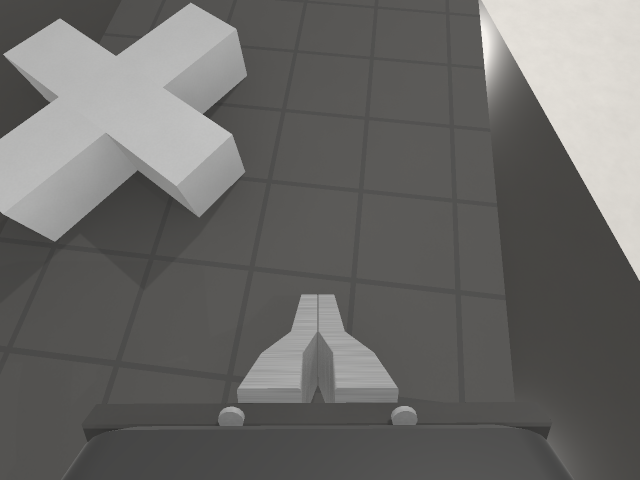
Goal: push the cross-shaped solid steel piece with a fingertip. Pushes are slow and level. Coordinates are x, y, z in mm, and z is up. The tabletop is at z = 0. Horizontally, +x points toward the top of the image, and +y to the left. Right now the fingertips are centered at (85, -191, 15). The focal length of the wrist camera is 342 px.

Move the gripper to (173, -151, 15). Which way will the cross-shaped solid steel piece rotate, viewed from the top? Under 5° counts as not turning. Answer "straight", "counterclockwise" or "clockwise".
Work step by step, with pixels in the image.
The push goes from (317, 319) to (225, 116).
In the image, it goes mostly up.
The center of mass is at (127, 114). Projected to the push's height, it's at (124, 111).
The push's line passes right of the center of mass.
Pushing up, right of the center of mass, turns it counterclockwise.
Answer: counterclockwise
